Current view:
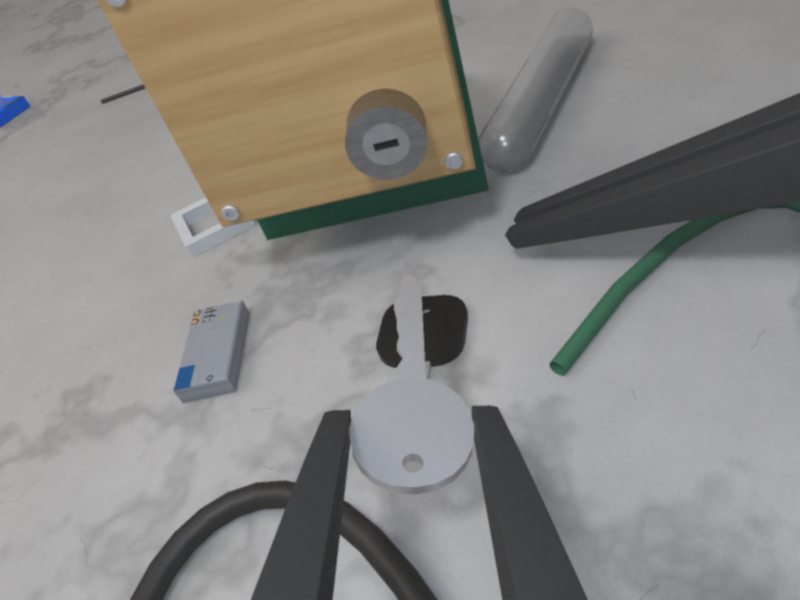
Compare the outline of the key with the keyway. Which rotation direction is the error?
Clockwise

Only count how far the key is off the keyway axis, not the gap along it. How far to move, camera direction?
13.0 mm toward the camera.

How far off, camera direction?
13.0 mm too far from the camera.

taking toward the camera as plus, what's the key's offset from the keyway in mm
-13.0 mm

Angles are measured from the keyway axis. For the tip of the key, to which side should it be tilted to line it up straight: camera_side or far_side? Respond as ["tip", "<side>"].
["tip", "far_side"]

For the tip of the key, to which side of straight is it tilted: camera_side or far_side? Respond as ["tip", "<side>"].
["tip", "camera_side"]

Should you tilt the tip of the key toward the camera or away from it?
away

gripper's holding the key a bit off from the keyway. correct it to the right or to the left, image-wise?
to the left

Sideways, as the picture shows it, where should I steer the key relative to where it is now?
Further left
